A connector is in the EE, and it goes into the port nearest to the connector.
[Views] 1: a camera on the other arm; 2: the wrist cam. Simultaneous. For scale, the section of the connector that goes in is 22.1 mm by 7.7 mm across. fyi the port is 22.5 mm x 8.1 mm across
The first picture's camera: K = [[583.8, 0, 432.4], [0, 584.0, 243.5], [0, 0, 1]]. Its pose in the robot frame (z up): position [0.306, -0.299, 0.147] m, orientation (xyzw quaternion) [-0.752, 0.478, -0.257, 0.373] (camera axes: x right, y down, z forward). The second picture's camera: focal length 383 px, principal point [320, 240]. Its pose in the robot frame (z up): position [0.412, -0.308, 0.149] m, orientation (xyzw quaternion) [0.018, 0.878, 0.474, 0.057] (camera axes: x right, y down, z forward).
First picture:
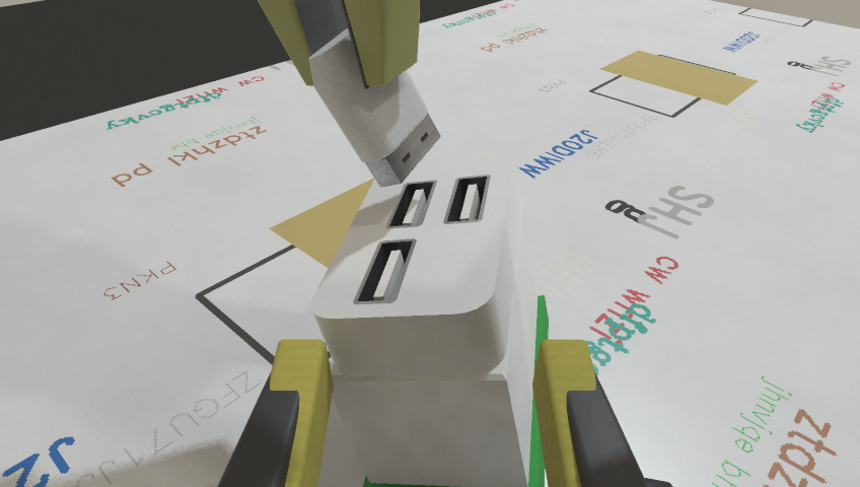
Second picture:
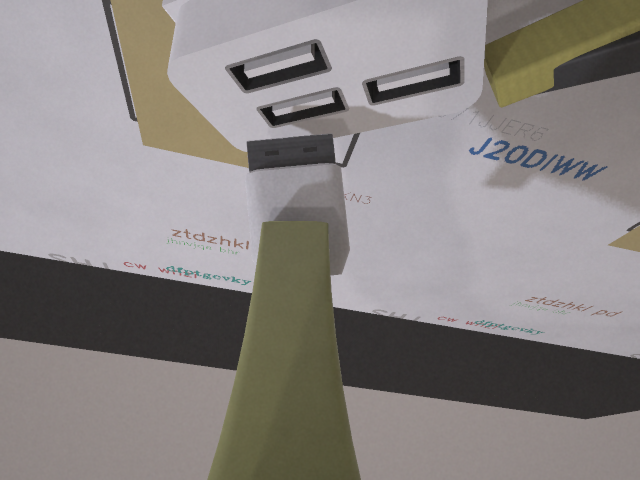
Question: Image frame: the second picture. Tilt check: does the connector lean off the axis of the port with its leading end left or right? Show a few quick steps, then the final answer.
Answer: Leading end at [290, 141]
20 mm back along its center line: [297, 216]
If it were straight, that would be at [287, 210]
The difference has a component of 9.8 px right
At about 3.95 px/mm, that's 9.8 / 3.95 = 2.5 mm
Its back end leans asin(2.5 / 20) = 7° that way, so its leading end points left
So: Left

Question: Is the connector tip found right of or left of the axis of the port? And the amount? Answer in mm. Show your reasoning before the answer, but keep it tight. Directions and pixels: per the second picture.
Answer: Leading end at [290, 141], port at [302, 109]
Gap along the axis ≈ 11.3 mm
Pushed straight in, it lands at [291, 106]
Its miss has a component of 11.3 px left
Scale that way ≈ 3.63 px/mm
Offset = 11.3 / 3.63 = 3.1 mm
So: Left, 3.1 mm

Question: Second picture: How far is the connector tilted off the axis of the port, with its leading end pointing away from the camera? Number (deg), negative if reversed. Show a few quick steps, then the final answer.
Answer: If it were straight, the connector would be seen about 56° from end-on
It's seen about 70° from end-on
Its back end leans 70 - 56 = 14° away from the camera, so its leading end points towards the camera
So: -14

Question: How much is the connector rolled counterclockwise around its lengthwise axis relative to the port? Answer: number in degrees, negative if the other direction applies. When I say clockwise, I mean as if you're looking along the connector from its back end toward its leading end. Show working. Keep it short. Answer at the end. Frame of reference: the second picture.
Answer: Across its leading end, its midline runs from [248, 145] to [331, 138]
Matched to the port, that would run from [253, 150] to [329, 133]
So it's rolled about 21° clockwise
So: -21
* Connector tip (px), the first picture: [411, 161]
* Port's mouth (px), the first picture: [412, 203]
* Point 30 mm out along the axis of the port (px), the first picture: [385, 100]
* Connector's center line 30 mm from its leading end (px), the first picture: [352, 61]
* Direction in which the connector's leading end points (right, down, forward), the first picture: [0.47, 0.76, 0.46]
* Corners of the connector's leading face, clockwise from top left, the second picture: [246, 140], [332, 132], [330, 143], [250, 150]
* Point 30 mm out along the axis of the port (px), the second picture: [300, 207]
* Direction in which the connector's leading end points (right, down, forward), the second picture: [-0.10, -0.99, 0.08]
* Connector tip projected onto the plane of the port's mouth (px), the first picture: [420, 197]

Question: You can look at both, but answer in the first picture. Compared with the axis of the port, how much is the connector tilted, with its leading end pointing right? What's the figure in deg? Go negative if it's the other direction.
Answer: 16

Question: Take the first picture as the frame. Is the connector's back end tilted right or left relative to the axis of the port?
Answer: Left
